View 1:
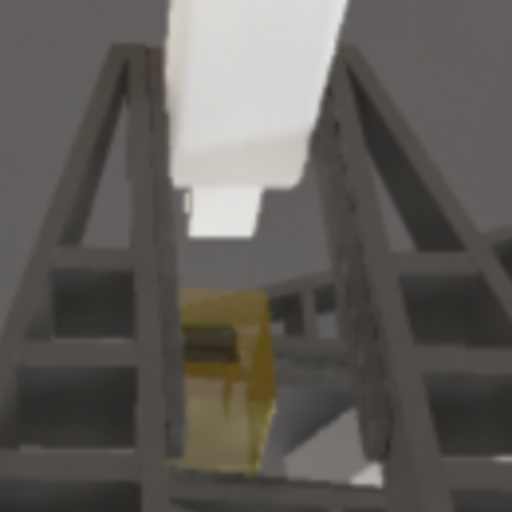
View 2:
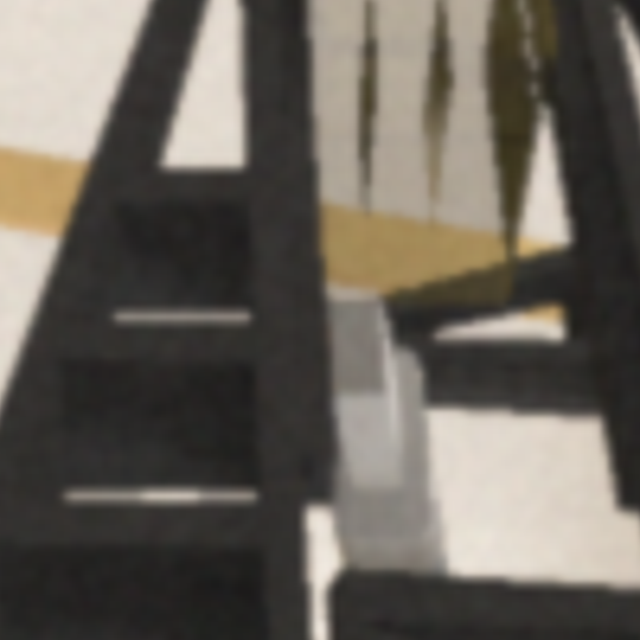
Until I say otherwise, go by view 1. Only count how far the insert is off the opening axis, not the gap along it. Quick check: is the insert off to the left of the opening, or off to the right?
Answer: It's off to the left.

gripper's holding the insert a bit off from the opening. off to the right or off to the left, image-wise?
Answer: to the left

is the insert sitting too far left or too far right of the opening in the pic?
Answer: too far left

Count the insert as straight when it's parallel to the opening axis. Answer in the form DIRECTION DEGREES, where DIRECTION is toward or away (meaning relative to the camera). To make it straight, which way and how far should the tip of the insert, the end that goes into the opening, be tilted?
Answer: toward 7

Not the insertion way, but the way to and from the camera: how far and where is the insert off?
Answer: 0.8 mm too far from the camera

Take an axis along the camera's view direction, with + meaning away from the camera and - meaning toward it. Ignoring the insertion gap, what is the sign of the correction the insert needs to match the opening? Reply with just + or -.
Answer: -
